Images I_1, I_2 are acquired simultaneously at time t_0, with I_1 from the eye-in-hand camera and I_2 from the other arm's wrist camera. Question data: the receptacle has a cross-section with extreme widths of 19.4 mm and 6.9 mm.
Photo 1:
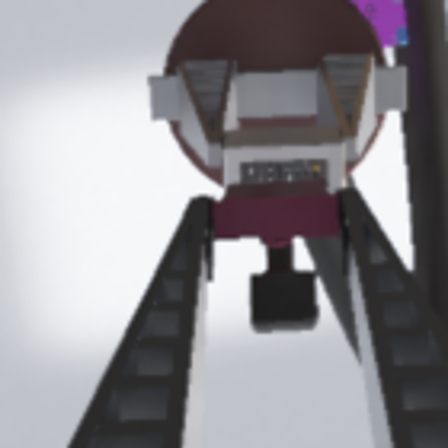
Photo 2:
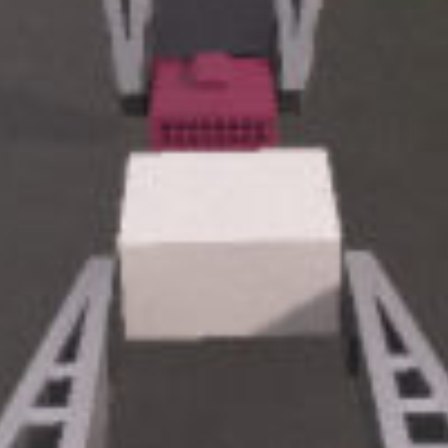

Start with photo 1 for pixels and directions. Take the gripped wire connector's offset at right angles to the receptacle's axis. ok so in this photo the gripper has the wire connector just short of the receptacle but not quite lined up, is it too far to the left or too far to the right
too far to the left

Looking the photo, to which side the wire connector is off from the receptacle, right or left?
Left

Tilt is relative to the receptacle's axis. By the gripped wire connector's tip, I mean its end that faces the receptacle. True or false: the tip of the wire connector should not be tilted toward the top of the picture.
False
